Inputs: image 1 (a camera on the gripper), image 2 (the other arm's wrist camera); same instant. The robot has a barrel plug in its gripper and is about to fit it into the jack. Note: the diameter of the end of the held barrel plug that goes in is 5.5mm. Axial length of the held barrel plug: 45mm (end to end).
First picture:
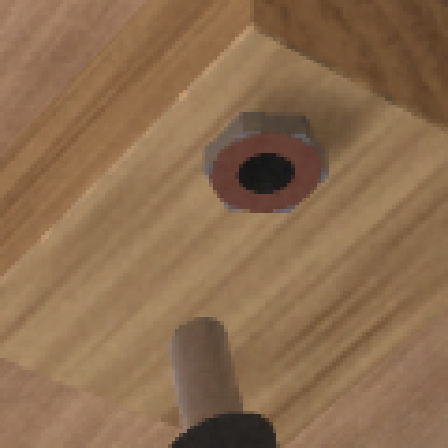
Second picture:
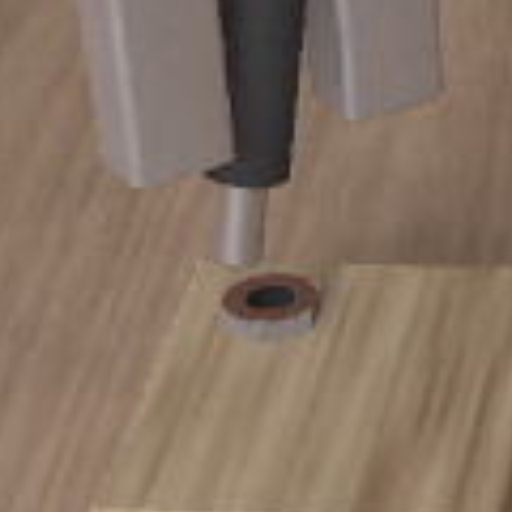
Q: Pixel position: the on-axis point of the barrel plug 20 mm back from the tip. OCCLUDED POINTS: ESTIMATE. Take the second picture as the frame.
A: (251, 93)
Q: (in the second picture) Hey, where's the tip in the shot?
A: (236, 263)
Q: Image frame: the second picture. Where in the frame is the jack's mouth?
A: (270, 297)
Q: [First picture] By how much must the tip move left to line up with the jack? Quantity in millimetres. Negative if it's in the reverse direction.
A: -7.0
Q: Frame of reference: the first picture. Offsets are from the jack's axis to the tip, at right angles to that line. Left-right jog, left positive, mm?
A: -7.0 mm
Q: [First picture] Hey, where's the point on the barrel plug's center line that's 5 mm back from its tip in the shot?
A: (206, 383)
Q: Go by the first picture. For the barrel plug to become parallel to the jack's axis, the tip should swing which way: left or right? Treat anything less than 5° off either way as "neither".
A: right
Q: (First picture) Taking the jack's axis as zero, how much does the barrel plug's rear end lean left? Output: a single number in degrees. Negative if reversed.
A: -11.3
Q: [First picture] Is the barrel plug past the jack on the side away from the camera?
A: Yes
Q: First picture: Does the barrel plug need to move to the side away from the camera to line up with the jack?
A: No
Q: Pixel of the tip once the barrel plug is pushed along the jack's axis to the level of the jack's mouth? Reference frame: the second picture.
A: (245, 343)
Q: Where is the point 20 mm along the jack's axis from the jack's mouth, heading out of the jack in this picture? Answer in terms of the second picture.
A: (253, 142)
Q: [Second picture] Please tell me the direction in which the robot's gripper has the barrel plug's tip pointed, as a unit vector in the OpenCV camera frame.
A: [-0.10, 0.86, 0.50]
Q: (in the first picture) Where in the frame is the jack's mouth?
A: (266, 173)
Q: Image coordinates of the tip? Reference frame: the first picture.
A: (196, 330)
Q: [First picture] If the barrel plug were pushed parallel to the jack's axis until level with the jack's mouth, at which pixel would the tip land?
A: (197, 230)
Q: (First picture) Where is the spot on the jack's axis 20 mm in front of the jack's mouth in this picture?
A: (274, 376)
